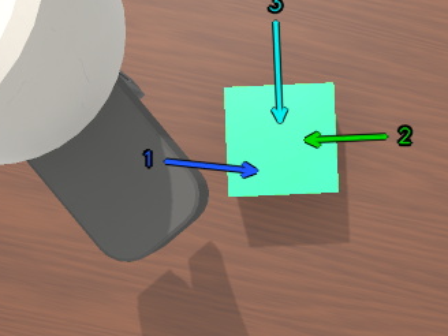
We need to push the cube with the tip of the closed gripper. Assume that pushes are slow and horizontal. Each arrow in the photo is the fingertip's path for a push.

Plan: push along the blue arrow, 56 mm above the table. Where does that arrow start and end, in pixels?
From [166, 161] to [254, 170]

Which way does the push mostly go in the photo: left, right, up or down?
right

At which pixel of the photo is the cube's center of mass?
[281, 142]

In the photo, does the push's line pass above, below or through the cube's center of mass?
Below it

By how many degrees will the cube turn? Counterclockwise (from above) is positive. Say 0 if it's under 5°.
20
